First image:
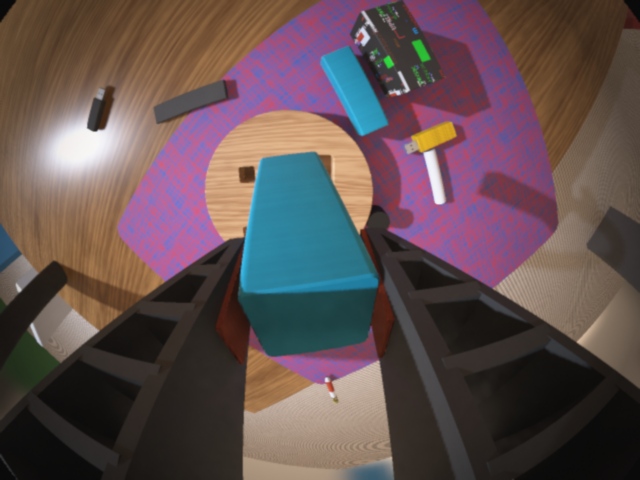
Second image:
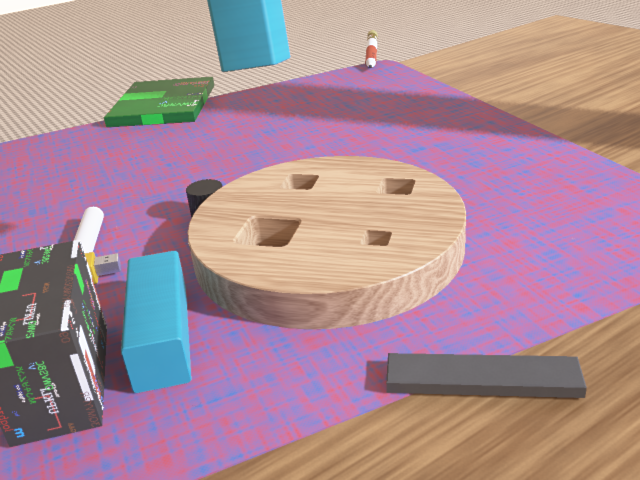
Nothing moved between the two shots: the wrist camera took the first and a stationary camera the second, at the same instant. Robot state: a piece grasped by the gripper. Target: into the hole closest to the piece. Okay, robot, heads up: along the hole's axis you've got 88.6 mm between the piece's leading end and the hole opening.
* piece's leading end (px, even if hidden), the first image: (291, 180)
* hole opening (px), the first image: (315, 172)
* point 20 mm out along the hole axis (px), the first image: (316, 177)
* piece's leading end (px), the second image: (256, 65)
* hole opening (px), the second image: (267, 230)
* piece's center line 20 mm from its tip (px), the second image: (247, 14)
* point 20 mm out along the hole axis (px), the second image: (262, 195)
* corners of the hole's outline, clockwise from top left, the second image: (251, 215), (301, 218), (285, 246), (232, 242)
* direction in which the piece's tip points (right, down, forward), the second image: [0.16, 0.93, 0.33]
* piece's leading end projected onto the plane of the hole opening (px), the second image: (281, 247)
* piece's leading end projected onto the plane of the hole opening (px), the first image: (300, 154)
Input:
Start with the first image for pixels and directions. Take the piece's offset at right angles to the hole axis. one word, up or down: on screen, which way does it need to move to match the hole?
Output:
down
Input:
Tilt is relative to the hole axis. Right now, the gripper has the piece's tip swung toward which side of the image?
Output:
Left
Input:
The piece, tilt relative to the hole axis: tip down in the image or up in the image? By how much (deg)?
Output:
up, 10°
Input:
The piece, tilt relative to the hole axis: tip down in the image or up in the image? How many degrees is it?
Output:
up, 10°
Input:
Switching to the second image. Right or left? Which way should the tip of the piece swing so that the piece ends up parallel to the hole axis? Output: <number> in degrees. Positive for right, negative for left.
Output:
-3
